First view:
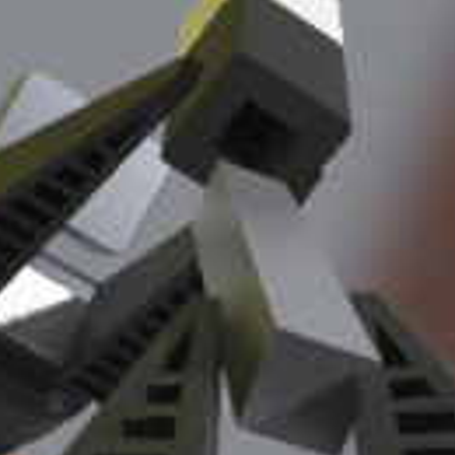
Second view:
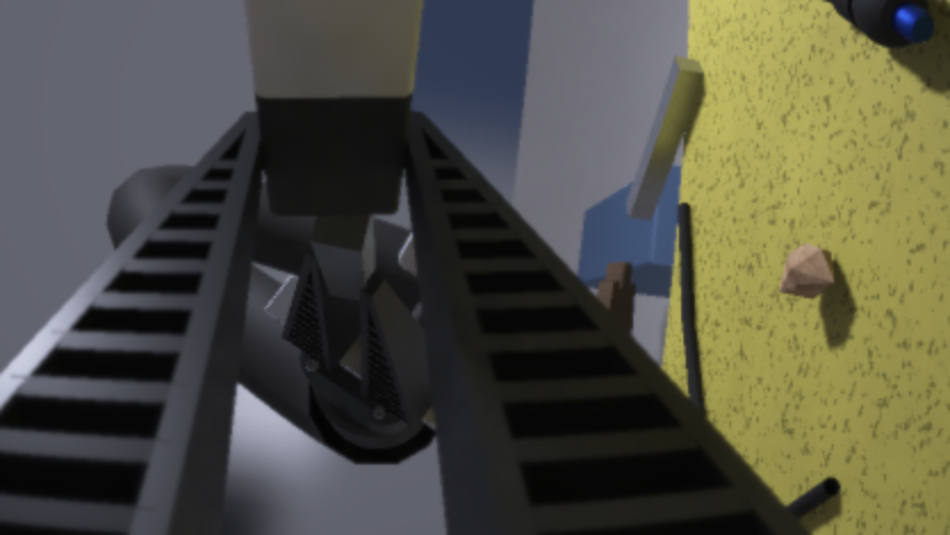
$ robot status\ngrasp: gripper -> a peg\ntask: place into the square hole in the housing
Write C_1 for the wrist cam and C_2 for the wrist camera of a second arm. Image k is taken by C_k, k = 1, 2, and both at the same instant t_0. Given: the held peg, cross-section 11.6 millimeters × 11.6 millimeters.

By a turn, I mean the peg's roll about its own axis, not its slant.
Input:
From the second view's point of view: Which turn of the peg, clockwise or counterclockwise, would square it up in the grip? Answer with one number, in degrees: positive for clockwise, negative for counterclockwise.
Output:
+23
